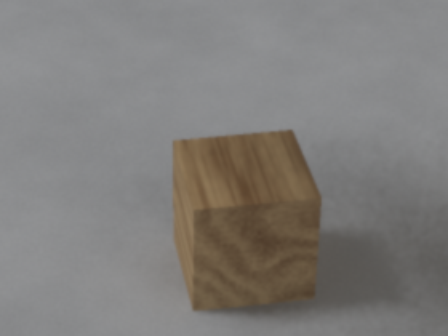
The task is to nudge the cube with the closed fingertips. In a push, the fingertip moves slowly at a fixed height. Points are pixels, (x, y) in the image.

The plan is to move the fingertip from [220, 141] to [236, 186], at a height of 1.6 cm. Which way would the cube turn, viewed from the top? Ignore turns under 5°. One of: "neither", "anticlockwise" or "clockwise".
neither
